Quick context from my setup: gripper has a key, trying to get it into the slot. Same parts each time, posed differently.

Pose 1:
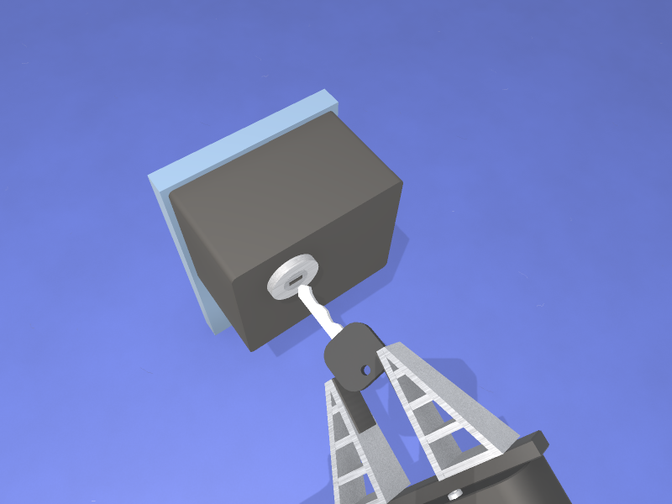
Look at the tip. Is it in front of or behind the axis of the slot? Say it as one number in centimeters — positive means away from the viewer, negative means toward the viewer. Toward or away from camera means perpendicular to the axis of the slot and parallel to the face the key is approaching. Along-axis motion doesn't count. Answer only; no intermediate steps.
+0.2

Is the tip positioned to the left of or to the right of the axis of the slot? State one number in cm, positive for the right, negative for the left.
0.0

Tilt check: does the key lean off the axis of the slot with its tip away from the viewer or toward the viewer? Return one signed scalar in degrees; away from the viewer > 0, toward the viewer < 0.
0
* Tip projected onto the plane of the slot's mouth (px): [297, 281]
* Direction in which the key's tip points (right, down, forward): [-0.59, -0.69, 0.41]

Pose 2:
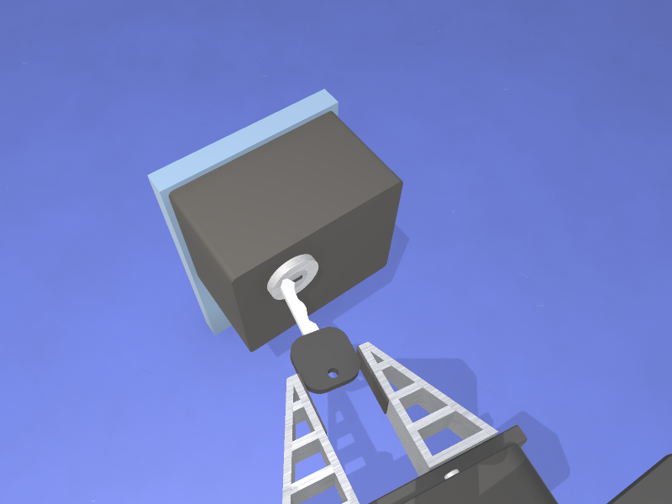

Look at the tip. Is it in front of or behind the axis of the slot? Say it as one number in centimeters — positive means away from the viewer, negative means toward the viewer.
-0.7

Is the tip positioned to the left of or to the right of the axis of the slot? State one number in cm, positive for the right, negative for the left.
-0.4

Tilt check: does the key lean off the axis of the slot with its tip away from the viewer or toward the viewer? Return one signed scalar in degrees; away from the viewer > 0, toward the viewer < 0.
+7
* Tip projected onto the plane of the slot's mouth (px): [284, 280]
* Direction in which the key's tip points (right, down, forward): [-0.44, -0.73, 0.52]

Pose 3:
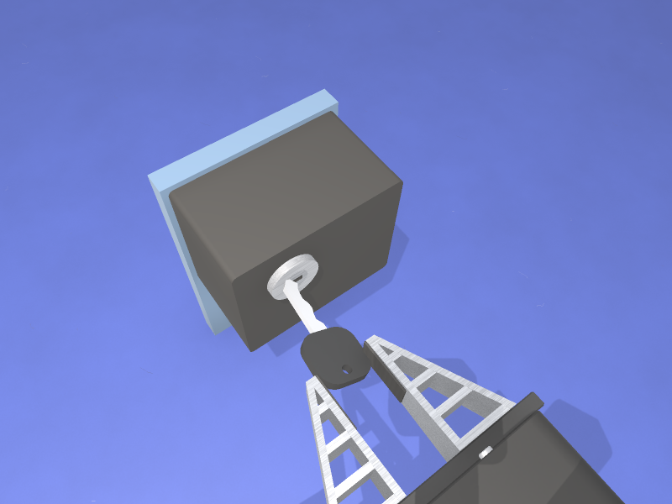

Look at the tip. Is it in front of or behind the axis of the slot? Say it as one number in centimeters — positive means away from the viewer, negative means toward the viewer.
-0.9

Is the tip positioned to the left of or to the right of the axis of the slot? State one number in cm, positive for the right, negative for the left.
-0.3

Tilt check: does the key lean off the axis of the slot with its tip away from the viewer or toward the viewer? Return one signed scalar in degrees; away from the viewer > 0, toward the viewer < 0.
+6
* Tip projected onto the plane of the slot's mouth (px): [283, 277]
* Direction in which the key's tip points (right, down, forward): [-0.51, -0.69, 0.51]

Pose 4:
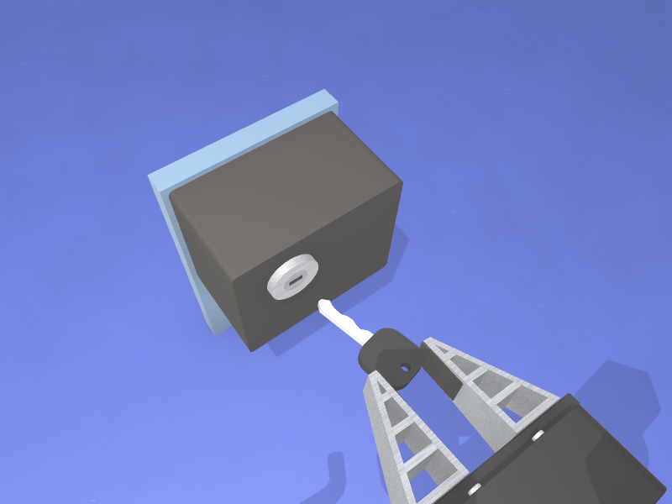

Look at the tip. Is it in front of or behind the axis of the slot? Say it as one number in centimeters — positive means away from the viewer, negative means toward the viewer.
+0.8

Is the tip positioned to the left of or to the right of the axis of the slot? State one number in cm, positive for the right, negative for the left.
+0.2

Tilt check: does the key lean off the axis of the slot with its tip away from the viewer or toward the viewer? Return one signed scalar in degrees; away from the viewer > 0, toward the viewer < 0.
-4
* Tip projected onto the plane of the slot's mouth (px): [304, 283]
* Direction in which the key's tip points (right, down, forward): [-0.76, -0.56, 0.32]

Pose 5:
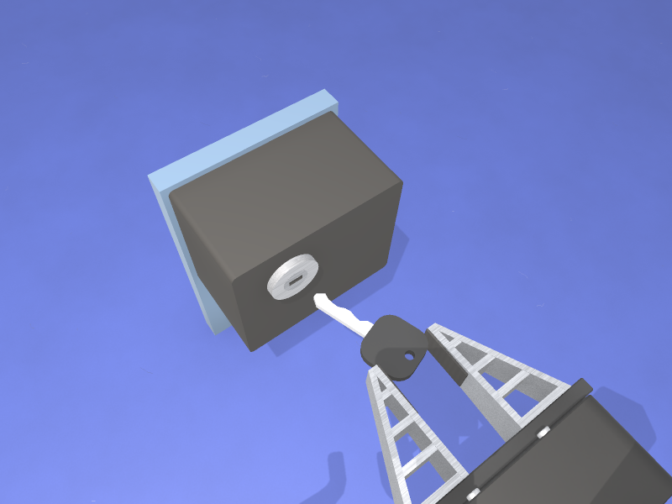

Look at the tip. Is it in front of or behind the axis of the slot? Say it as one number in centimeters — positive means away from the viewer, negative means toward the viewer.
0.0

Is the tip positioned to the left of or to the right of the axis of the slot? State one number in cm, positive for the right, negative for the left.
+0.2

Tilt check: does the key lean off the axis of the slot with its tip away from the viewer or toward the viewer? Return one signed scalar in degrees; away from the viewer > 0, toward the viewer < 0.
-5
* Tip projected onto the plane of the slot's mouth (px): [299, 277]
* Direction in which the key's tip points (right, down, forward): [-0.82, -0.49, 0.29]

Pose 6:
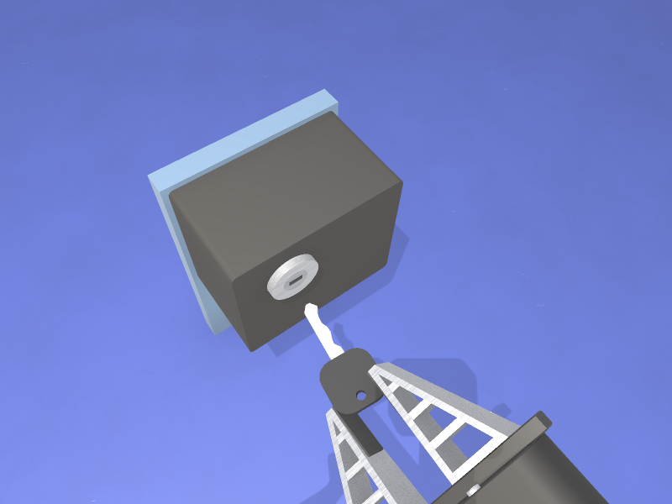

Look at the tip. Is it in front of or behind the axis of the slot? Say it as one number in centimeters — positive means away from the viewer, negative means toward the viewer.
+0.9

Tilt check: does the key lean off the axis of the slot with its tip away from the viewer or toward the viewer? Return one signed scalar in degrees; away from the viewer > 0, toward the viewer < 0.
+3
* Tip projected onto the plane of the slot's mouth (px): [296, 290]
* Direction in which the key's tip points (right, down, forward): [-0.48, -0.74, 0.46]

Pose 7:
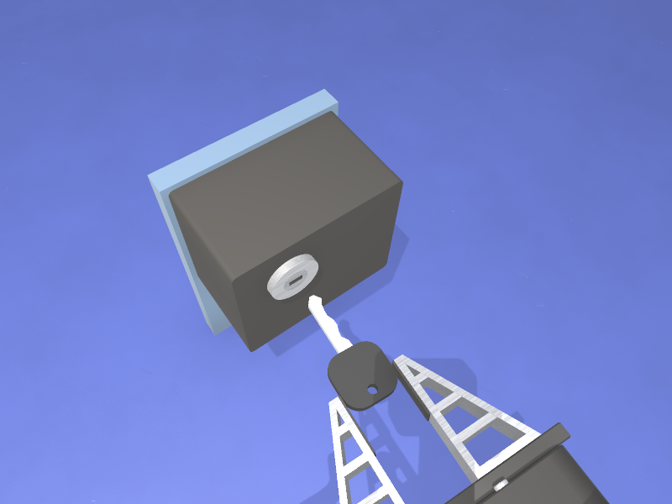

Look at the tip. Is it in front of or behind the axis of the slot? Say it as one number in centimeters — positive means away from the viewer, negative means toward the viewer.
-0.2

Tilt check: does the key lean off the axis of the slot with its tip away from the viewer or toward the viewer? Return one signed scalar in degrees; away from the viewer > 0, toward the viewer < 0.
+1
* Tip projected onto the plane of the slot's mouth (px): [295, 277]
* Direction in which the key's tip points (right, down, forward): [-0.52, -0.73, 0.44]

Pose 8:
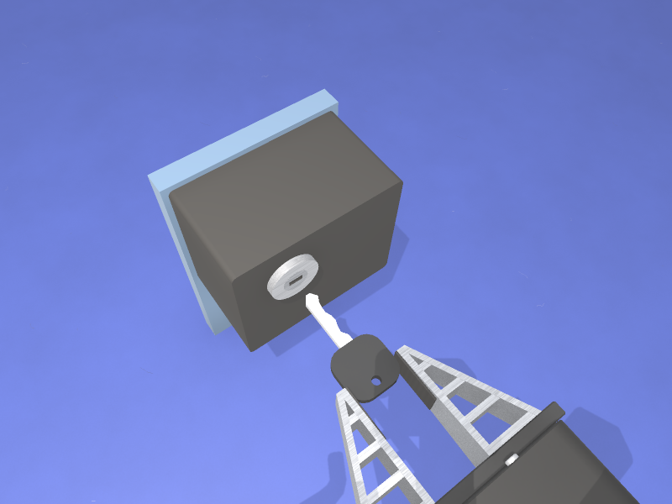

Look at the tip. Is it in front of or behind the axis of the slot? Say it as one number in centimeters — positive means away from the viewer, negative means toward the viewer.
0.0

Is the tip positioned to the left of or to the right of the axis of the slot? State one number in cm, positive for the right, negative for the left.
0.0

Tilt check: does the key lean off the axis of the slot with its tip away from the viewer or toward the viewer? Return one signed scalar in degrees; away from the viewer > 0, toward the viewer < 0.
0
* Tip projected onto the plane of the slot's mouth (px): [295, 280]
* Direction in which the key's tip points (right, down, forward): [-0.59, -0.69, 0.41]
